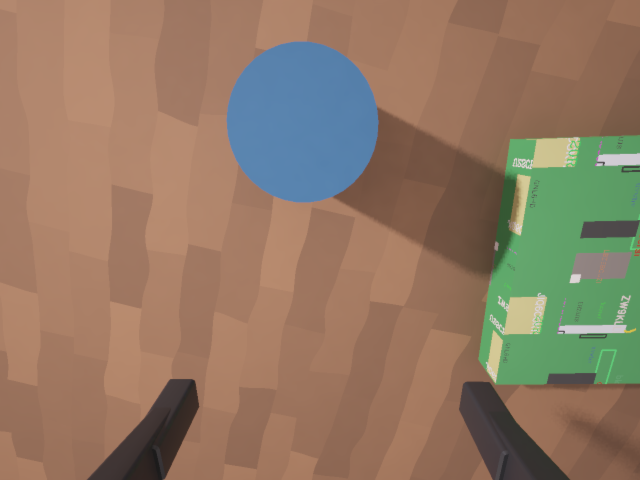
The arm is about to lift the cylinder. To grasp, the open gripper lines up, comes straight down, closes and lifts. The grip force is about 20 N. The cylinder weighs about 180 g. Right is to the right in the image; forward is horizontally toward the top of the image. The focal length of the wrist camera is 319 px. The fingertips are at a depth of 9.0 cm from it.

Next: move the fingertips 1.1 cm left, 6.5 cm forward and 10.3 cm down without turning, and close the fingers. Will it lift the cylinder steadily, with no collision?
Yes.
